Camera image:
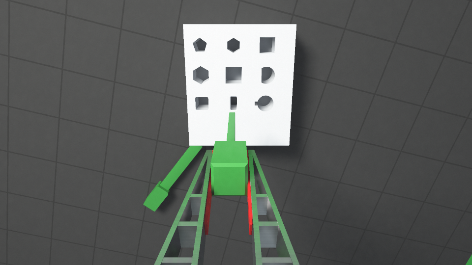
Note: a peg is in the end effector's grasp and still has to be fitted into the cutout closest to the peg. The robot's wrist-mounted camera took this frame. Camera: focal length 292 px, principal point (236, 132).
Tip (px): (232, 119)
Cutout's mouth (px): (233, 103)
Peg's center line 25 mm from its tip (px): (231, 132)
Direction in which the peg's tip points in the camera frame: [0.00, -0.31, 0.95]
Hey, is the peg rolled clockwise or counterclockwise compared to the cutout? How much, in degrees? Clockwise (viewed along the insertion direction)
0 degrees
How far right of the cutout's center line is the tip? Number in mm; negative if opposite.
-0.5
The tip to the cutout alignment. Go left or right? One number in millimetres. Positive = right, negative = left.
0.5
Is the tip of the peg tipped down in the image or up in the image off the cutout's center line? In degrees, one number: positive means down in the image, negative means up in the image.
0
